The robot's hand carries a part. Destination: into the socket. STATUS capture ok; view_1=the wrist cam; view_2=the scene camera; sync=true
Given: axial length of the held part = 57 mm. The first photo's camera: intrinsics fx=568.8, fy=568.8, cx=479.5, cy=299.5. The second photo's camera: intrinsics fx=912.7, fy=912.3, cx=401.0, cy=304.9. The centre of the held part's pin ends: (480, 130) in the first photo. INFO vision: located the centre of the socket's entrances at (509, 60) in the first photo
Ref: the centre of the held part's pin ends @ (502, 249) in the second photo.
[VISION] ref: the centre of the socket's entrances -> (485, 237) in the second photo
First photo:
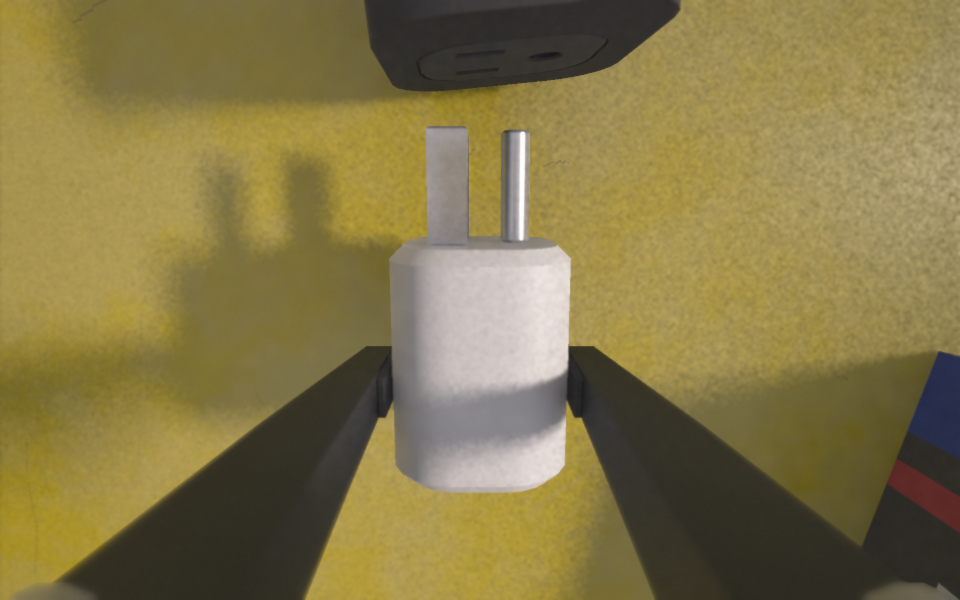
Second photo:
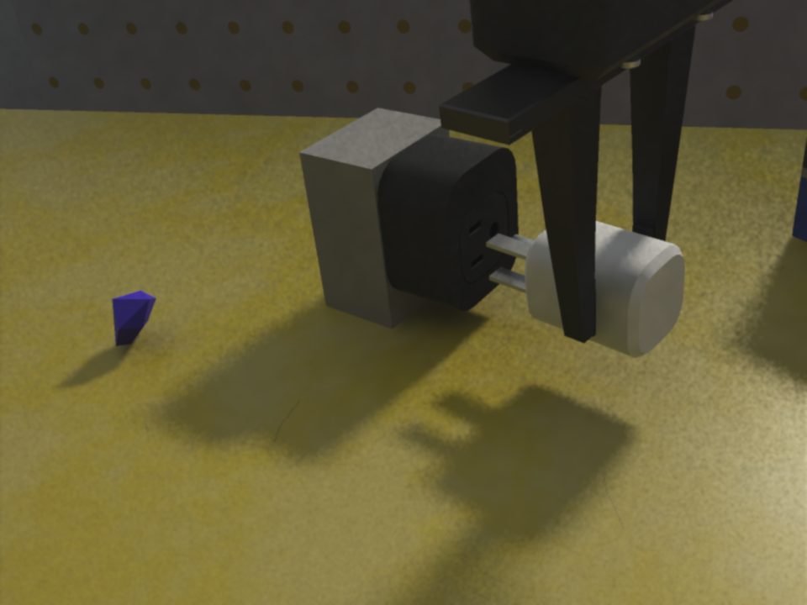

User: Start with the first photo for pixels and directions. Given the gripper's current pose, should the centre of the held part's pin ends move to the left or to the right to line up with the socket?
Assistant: right
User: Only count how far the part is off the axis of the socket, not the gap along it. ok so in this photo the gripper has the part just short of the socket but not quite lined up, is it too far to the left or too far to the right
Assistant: too far to the left
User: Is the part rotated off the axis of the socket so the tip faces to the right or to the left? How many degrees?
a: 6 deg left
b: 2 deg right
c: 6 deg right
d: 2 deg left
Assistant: c
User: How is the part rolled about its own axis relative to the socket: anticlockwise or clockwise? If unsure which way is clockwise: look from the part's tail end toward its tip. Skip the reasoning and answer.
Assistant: anticlockwise
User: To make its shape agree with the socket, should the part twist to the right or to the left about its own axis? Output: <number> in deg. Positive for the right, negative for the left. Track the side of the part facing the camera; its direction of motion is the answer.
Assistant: 2
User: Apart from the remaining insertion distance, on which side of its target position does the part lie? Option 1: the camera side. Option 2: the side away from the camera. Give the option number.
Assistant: 1
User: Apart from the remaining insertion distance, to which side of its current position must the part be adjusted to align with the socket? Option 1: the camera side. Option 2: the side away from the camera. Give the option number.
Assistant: 2
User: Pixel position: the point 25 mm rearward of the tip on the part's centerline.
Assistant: (480, 280)
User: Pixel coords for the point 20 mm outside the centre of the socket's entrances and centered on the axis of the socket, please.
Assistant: (520, 184)
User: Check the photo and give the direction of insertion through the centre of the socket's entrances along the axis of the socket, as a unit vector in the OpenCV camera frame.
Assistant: [-0.10, -0.98, -0.19]
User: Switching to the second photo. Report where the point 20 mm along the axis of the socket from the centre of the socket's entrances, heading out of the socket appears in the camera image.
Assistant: (537, 251)
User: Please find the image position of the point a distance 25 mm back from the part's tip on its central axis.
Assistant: (567, 271)
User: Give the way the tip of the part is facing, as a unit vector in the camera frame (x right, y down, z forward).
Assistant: [-0.73, -0.31, 0.61]
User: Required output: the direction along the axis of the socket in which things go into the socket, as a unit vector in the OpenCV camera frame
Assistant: [-0.79, -0.26, 0.55]
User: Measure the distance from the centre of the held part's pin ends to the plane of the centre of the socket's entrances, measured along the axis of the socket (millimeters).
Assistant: 11 mm
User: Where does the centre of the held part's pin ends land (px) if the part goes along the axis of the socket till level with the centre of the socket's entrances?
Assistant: (475, 241)
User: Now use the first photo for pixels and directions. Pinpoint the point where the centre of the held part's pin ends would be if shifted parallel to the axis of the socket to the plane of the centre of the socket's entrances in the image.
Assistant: (473, 62)
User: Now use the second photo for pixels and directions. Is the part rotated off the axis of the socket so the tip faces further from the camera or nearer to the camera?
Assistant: further
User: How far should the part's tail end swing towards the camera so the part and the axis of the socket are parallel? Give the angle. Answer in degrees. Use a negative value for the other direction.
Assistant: -5
